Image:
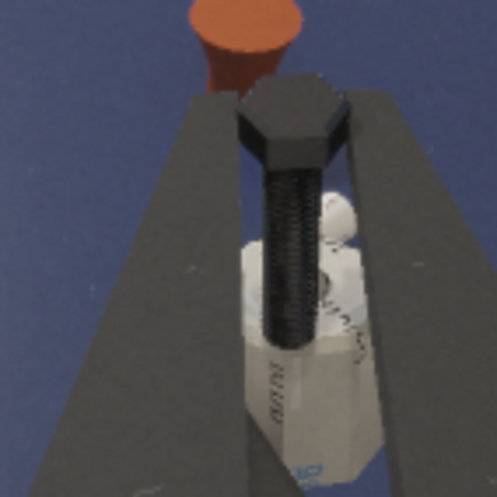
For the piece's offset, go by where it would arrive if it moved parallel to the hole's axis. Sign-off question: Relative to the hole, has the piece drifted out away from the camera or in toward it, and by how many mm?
In toward the camera, 12.7 mm

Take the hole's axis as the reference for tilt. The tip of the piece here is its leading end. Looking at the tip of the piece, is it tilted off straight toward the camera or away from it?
Away

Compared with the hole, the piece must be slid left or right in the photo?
Right

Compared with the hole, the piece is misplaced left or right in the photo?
Left

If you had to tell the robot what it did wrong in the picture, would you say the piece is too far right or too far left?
I'd say it's too far left.
